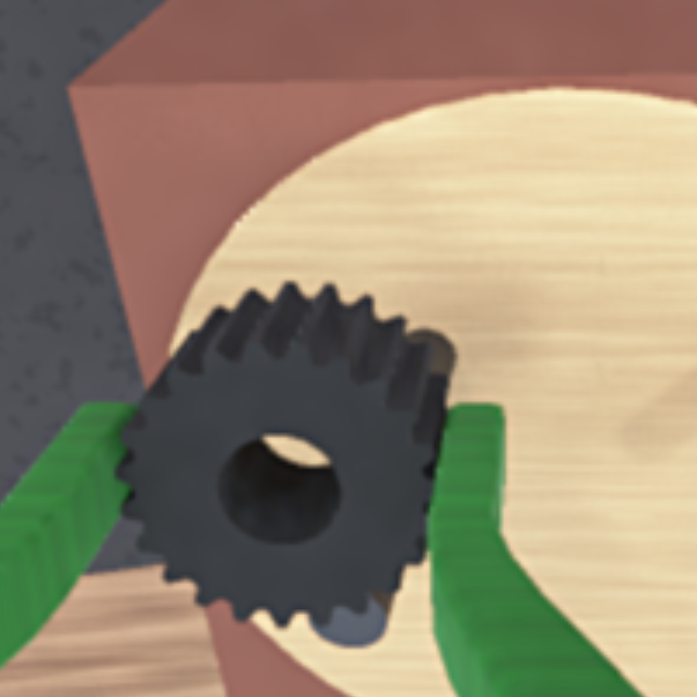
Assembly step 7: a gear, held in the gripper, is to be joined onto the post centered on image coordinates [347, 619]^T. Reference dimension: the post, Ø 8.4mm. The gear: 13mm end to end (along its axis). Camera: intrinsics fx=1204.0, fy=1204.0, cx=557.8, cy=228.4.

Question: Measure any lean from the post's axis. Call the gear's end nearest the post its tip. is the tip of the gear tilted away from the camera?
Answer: yes
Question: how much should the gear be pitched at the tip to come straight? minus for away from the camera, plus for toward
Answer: +11°
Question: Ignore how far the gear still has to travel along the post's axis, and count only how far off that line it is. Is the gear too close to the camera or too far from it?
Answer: Too close
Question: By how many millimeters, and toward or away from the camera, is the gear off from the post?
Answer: 27 mm toward the camera.
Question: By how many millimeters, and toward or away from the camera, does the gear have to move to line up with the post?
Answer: 27 mm away from the camera.
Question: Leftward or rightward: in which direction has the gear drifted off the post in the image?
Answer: Leftward
